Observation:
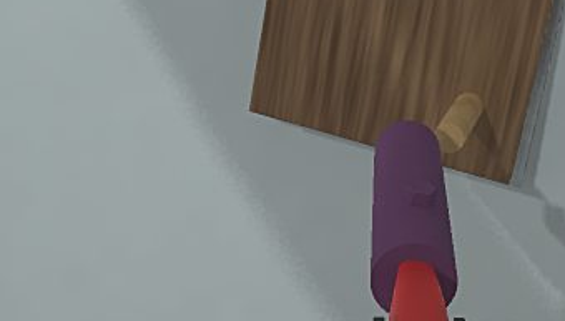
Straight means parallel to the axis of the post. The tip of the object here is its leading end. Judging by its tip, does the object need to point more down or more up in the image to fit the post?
down
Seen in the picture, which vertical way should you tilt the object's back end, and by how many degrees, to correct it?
Up, 5°
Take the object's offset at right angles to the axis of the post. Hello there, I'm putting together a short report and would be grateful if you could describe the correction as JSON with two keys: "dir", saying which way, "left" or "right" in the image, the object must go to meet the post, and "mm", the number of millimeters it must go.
{"dir": "right", "mm": 5.4}
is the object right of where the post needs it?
no
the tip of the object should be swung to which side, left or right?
right
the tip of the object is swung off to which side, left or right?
left
